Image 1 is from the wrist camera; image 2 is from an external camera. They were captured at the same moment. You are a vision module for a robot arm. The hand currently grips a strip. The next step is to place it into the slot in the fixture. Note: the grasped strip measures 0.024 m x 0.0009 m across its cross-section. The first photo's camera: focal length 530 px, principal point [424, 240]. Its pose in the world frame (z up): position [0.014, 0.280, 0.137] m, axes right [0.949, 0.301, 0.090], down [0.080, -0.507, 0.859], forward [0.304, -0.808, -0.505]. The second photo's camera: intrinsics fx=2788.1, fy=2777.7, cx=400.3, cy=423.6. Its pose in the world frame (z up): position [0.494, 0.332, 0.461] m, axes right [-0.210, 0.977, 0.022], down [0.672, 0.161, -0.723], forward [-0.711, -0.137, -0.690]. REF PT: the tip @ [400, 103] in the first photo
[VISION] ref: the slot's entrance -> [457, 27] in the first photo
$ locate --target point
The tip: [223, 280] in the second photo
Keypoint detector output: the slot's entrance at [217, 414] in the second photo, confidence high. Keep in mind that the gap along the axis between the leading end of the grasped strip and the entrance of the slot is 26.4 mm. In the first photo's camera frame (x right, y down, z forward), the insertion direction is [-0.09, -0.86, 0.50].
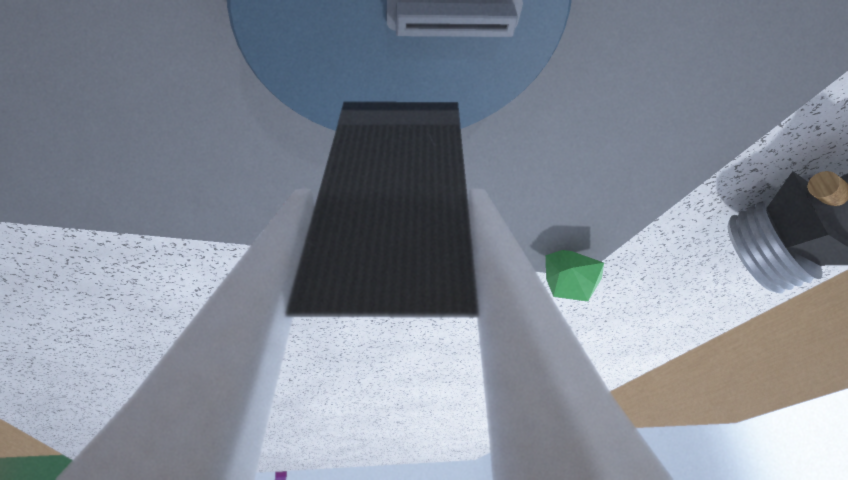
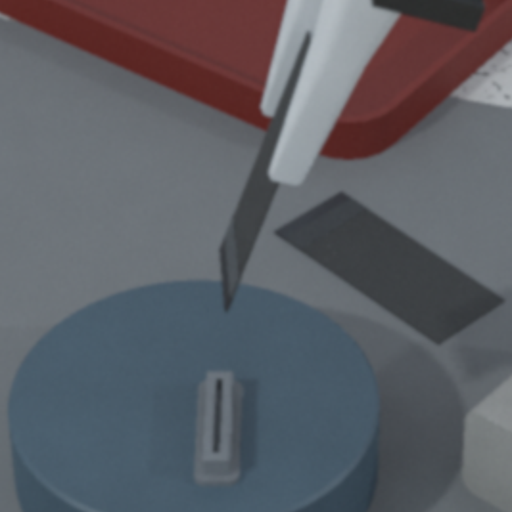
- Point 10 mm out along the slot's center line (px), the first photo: [462, 55]
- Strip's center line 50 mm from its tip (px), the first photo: [386, 263]
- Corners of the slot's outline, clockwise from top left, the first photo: [406, 24], [507, 25], [506, 30], [405, 29]
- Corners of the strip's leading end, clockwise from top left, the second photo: [218, 249], [222, 250], [227, 312], [224, 311]
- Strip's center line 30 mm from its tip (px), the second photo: [267, 172]
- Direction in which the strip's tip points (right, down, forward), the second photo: [-0.35, 0.76, 0.55]
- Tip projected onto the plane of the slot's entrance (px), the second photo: [225, 367]
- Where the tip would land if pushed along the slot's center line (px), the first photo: [393, 21]
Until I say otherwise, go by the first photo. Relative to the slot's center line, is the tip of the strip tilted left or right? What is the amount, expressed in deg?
Right, 3°
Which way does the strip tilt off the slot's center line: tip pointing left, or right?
Right
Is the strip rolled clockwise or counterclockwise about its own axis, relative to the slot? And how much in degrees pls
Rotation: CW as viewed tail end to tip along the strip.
Counterclockwise, 4°
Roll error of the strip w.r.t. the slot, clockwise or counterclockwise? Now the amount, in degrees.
Counterclockwise, 4°
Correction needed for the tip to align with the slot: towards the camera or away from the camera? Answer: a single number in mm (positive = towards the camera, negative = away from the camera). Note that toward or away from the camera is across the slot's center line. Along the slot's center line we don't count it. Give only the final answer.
-4
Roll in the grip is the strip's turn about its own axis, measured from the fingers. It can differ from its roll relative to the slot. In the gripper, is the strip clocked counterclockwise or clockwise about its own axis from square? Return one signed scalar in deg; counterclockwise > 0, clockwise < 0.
0
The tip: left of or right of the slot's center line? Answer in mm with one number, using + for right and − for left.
-15
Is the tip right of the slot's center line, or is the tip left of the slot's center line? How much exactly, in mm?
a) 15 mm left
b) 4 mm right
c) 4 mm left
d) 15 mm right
a
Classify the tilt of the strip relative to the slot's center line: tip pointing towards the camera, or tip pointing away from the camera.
Away
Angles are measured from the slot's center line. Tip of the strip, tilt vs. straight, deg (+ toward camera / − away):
-20°
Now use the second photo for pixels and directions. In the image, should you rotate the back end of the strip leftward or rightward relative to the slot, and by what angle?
Leftward, 20°
